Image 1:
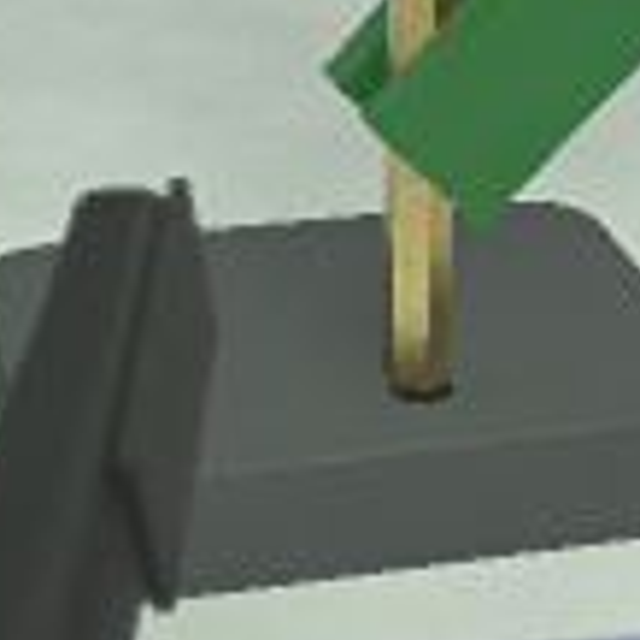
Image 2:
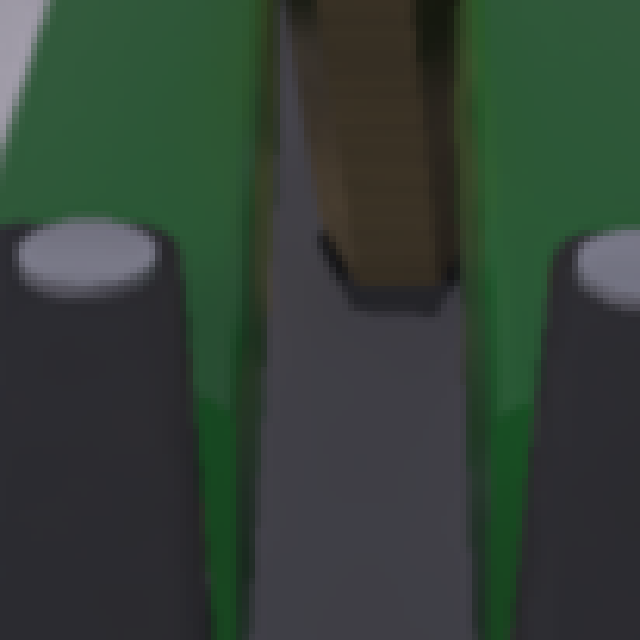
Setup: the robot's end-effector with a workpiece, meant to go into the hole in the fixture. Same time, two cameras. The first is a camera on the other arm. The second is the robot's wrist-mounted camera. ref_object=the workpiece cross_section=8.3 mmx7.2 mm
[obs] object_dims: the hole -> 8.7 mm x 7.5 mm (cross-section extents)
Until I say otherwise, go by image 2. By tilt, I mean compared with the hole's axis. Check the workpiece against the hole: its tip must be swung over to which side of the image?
Left

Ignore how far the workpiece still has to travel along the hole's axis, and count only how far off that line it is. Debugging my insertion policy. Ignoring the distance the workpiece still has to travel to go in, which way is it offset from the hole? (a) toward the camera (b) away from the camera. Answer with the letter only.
b
